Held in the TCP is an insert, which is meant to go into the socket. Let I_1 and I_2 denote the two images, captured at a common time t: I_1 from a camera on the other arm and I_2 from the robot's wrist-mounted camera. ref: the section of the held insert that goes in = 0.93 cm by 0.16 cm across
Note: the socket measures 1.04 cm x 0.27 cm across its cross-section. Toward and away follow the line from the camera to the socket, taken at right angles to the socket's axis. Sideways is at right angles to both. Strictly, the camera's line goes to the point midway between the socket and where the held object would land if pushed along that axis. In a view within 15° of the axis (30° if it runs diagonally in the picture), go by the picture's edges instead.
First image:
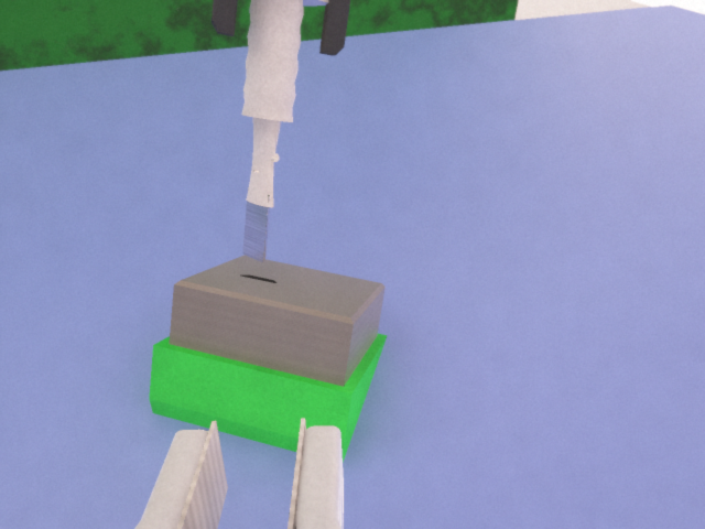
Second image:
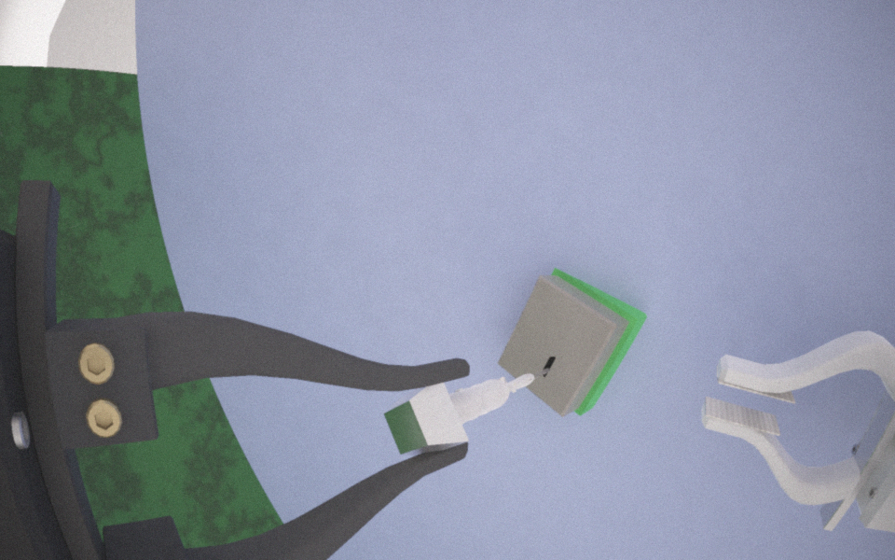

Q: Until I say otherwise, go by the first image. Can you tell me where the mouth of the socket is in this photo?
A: (259, 278)

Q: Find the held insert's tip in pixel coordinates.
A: (255, 258)

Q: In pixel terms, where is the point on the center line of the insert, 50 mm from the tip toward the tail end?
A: (272, 55)

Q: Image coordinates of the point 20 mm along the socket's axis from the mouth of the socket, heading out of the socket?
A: (268, 203)

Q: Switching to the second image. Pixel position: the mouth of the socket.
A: (548, 366)

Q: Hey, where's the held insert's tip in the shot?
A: (542, 372)

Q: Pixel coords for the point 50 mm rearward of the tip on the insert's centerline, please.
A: (462, 406)

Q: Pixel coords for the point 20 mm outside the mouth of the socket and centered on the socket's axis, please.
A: (521, 374)

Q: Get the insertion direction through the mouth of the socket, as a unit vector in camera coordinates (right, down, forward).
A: [0.69, -0.01, 0.73]

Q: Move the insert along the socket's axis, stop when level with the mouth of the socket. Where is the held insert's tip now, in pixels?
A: (548, 370)

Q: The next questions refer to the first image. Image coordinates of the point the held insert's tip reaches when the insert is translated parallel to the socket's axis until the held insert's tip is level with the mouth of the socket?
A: (252, 278)

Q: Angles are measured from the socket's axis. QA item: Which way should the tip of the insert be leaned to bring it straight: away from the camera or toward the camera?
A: The tip should be leaned 2° toward the camera.

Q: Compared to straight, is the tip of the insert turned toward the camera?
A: No

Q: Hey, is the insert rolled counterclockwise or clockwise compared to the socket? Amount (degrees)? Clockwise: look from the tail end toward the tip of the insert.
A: Clockwise, 32 degrees

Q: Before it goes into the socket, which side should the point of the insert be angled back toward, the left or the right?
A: It should be angled back toward the left.

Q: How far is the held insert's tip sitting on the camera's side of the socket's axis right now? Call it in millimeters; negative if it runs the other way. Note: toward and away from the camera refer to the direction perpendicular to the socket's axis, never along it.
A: 0.7
